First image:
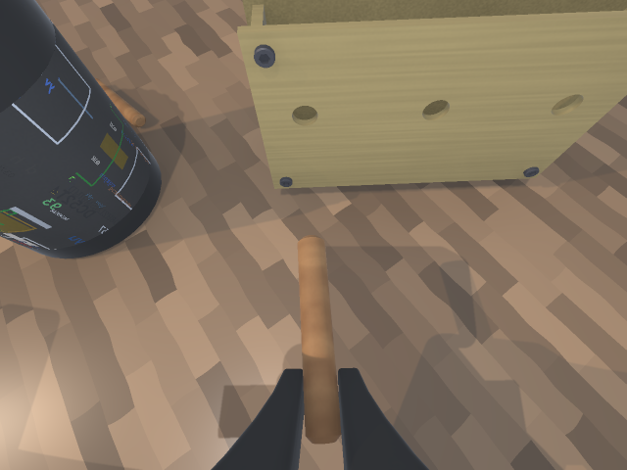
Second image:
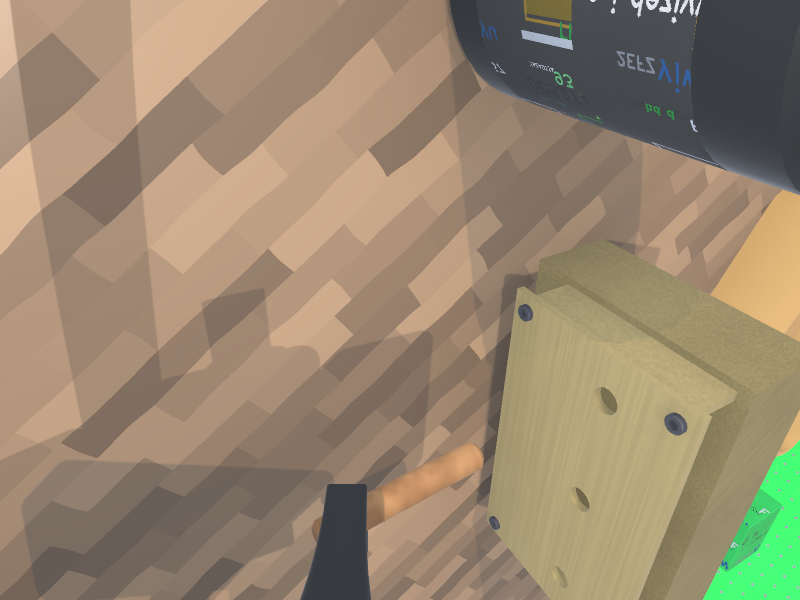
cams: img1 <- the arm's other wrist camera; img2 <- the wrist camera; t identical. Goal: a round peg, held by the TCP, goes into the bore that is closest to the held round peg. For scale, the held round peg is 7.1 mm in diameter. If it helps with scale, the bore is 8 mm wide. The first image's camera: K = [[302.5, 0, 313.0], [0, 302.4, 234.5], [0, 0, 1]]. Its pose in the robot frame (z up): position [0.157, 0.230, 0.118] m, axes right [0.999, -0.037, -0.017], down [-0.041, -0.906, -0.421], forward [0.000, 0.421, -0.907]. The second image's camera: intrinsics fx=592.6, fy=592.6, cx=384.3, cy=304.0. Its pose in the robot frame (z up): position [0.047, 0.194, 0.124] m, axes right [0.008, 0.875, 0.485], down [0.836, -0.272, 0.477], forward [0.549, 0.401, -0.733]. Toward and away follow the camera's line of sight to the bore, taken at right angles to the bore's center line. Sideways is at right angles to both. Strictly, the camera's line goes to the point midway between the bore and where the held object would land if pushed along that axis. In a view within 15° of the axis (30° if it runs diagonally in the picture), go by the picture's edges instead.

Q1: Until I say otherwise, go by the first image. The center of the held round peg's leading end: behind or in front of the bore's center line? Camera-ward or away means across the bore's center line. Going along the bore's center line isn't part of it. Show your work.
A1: The first image: tip at (310,239), bore at (304,116)
The second image: tip at (477,453), bore at (605,401)
Let g be the gap along the axis, d the offset away from the first image's camera, and s the offset to the right in the first image
s ≈ 0.5 mm
In the first image it looks 29.5 mm out along the axis: 0.69 g + 0.72 d = 29.5
In the second image it looks -1.5 mm across the axis (down is positive): -0.83 d + 0.56 s = -1.5
Solving: g = 40.5 mm, d = 2.1 mm
Answer: behind

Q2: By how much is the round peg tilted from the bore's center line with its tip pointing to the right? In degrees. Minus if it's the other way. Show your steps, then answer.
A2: Tip at (310,239)
30 mm back along its center line: (319,365)
If it were straight, that would be at (315,366)
The difference has a component of 3.5 px to the right
At about 4.68 px/mm, that's 3.5 / 4.68 = 0.7 mm
Its tail end leans asin(0.7 / 30) = 1° that way, so its tip points to the left
Answer: -1

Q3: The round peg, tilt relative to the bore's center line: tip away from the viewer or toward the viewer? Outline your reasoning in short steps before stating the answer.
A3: If it were straight, the round peg would be seen about 66° from end-on
It's seen about 64° from end-on
Its tail end leans 66 - 64 = 2° toward the viewer, so its tip points away from the viewer
Answer: away
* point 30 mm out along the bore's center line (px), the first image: (307,199)
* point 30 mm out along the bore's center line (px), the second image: (517,442)
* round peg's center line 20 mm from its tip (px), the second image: (408,489)
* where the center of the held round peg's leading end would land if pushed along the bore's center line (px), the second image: (599,397)
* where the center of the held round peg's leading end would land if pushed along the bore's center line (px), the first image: (306,121)
